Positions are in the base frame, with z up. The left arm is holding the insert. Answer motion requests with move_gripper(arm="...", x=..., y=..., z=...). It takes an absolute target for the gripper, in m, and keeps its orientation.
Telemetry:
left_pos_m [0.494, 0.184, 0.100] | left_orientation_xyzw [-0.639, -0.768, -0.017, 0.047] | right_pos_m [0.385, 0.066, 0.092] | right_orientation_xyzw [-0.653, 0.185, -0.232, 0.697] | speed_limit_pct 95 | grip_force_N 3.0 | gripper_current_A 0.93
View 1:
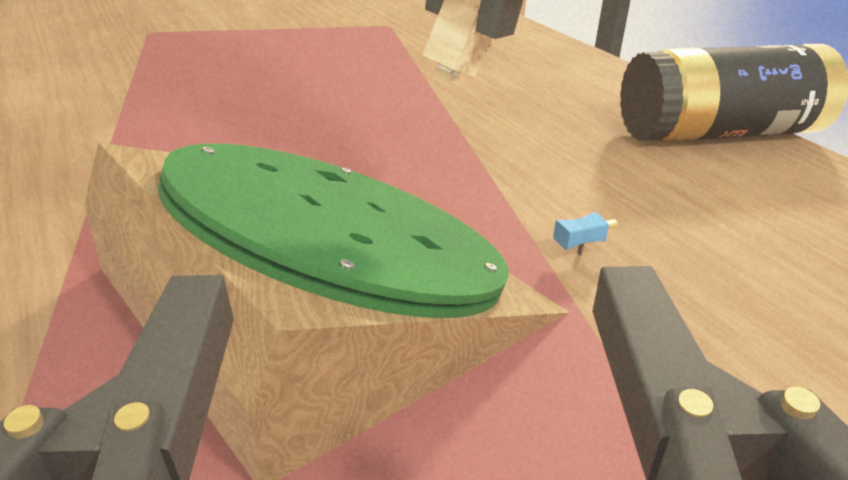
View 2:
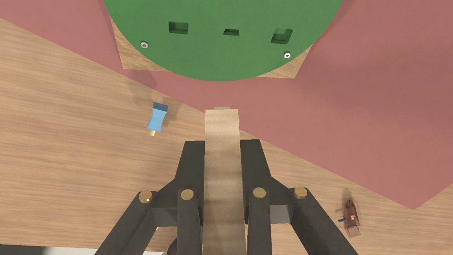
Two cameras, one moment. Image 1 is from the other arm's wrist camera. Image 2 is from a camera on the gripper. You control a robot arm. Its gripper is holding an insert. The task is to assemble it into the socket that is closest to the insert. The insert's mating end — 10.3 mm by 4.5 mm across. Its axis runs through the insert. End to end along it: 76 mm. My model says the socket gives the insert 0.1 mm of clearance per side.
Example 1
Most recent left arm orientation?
[-0.639, -0.768, -0.017, 0.047]

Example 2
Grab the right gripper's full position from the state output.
[0.385, 0.066, 0.092]
